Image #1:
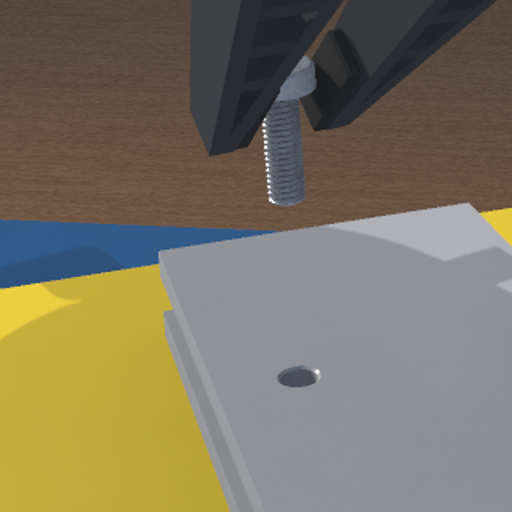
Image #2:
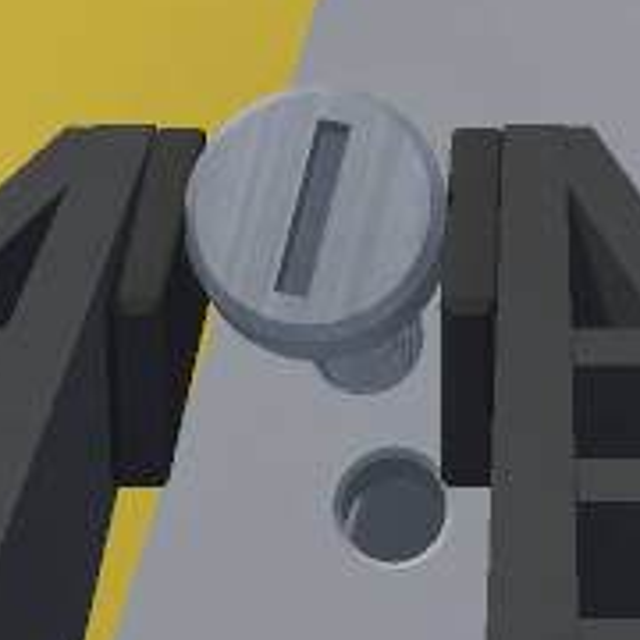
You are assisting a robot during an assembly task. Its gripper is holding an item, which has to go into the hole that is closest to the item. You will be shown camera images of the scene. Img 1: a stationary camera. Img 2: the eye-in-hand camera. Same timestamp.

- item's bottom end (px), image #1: [287, 198]
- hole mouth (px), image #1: [299, 376]
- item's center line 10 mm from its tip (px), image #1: [282, 140]
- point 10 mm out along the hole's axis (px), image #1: [296, 321]
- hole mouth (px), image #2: [393, 507]
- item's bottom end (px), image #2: [366, 338]
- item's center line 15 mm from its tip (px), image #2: [333, 256]
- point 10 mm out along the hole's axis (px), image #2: [385, 464]
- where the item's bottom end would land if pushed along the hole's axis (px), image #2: [393, 493]
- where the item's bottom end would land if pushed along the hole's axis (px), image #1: [296, 374]
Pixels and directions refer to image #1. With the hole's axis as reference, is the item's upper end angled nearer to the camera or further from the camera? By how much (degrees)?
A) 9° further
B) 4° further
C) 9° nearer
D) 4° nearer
D
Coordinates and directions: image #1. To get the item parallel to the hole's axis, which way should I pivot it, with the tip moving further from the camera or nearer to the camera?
nearer
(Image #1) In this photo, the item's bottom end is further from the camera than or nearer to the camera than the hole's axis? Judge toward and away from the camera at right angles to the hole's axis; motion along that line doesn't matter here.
further
